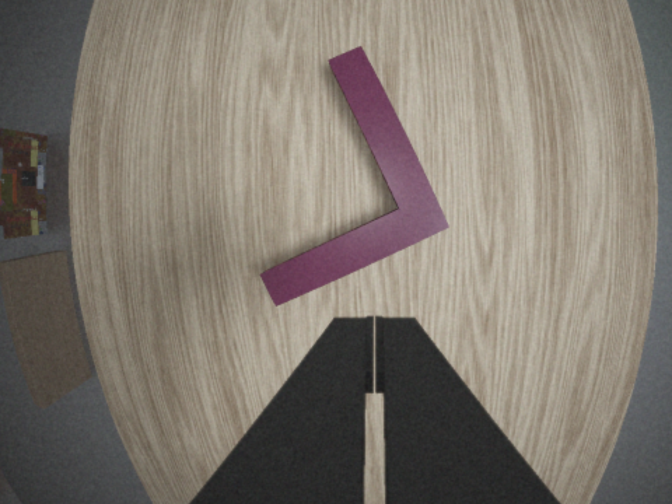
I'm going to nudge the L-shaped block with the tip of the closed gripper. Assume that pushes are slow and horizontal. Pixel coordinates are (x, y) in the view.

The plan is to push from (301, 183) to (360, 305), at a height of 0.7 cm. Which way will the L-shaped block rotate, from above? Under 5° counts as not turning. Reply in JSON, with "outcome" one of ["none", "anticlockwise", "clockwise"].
{"outcome": "anticlockwise"}
